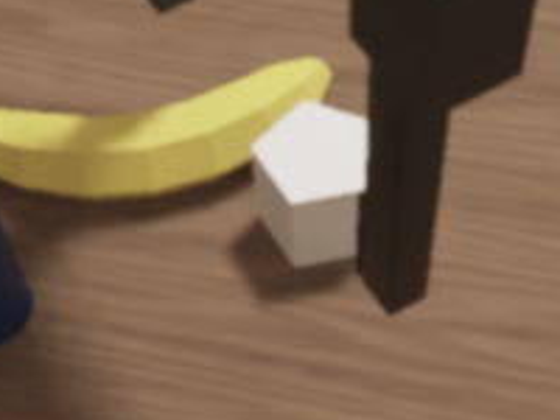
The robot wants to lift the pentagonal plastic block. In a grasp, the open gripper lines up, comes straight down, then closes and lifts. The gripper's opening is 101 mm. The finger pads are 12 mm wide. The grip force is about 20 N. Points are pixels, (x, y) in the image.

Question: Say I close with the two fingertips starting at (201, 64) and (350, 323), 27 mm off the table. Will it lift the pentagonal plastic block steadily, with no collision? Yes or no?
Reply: Yes
